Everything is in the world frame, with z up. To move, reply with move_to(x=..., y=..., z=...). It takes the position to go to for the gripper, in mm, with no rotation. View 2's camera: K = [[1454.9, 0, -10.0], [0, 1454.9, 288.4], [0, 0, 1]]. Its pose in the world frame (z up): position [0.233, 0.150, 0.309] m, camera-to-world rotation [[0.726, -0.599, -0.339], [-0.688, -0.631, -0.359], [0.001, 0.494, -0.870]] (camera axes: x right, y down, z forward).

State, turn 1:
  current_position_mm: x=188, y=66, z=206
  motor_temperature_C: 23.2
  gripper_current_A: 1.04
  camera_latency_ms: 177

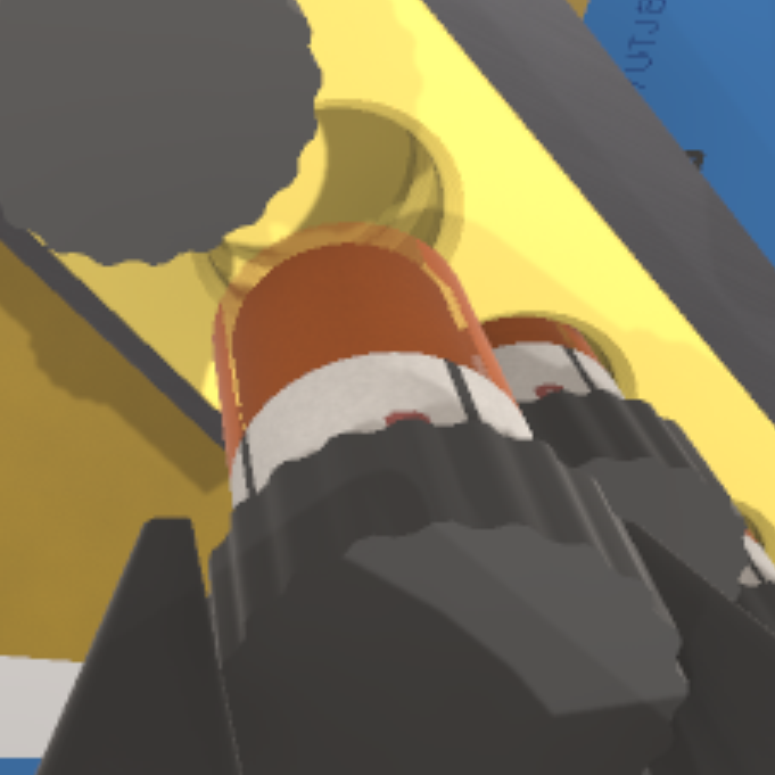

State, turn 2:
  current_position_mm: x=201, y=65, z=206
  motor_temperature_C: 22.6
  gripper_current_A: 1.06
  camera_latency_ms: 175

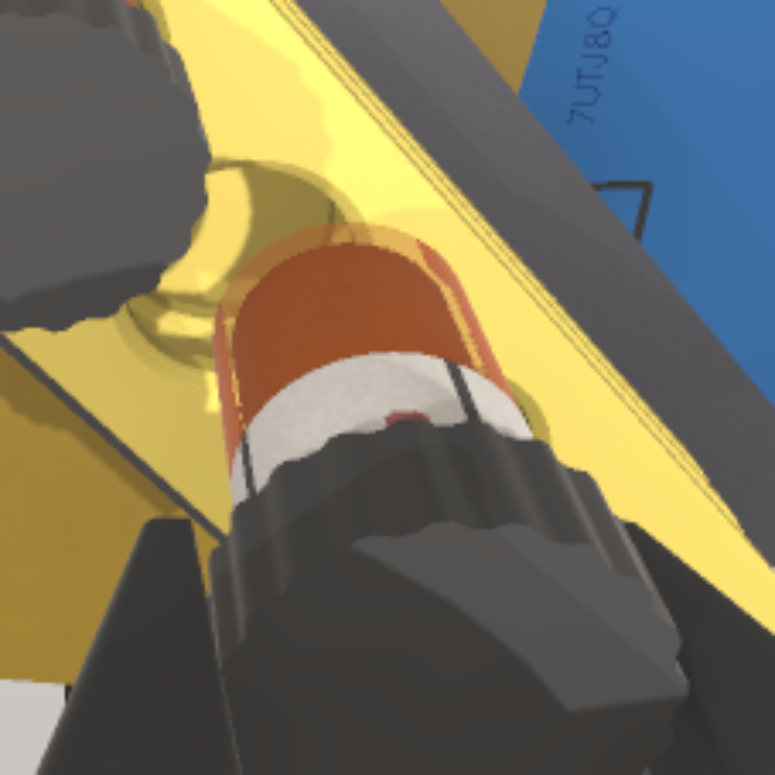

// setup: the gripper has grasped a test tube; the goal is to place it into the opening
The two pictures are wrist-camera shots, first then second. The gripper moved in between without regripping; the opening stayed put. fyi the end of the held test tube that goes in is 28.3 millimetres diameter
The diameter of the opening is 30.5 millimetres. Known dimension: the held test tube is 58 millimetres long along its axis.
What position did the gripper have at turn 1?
x=188, y=66, z=206
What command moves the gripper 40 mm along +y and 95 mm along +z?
move_to(x=201, y=105, z=301)
